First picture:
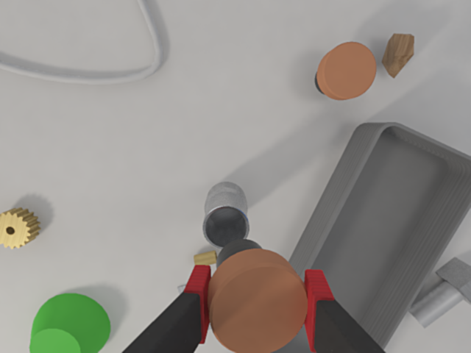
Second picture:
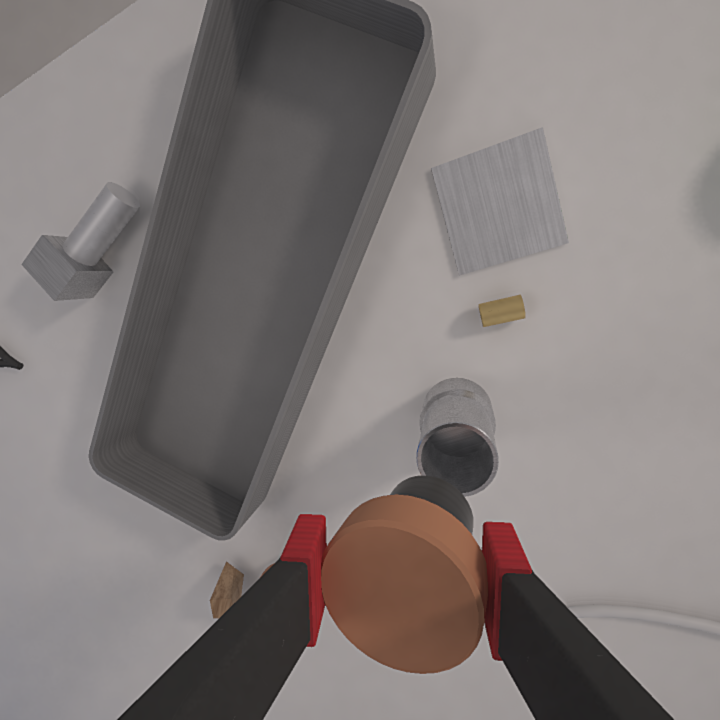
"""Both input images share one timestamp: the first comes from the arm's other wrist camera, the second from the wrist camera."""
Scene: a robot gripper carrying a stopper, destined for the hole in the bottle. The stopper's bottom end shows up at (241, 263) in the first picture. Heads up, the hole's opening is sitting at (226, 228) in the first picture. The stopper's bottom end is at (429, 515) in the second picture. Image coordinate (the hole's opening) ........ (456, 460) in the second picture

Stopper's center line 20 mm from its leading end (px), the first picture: (251, 287)
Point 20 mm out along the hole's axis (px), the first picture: (225, 241)
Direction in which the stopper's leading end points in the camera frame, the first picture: [-0.17, -0.16, 0.97]
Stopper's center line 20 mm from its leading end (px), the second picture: (412, 558)
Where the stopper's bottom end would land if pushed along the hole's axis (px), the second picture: (436, 456)
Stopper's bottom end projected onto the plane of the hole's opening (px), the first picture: (237, 229)
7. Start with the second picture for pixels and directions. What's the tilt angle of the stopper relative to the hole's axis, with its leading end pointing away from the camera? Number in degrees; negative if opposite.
-0.9
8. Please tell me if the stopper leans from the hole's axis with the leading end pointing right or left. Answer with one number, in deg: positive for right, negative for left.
+8.5
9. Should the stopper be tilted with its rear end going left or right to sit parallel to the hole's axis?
Right
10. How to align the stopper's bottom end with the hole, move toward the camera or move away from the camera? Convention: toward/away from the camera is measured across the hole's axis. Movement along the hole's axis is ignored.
Away
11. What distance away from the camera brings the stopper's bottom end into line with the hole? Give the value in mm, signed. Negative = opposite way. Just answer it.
+0.6
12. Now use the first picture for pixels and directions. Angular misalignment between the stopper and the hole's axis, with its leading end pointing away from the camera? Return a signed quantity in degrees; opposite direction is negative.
+0.3
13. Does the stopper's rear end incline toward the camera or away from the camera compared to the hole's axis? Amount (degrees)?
0.3 degrees toward
